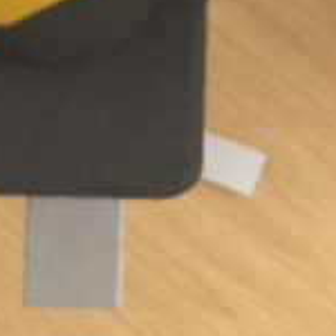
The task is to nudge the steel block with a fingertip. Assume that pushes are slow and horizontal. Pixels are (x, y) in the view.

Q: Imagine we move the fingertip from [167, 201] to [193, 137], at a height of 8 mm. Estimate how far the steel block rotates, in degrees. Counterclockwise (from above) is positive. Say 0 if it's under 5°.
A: -48
